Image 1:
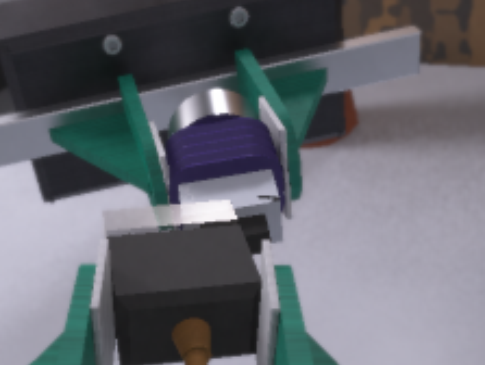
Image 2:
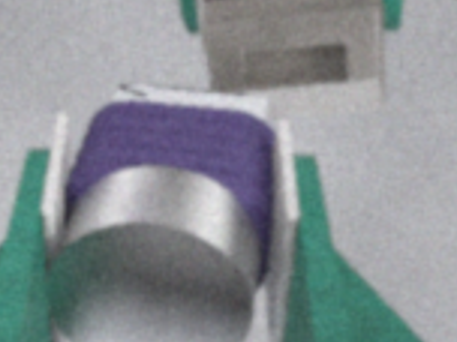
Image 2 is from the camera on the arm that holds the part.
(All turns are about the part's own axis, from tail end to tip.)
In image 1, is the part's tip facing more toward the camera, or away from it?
Toward
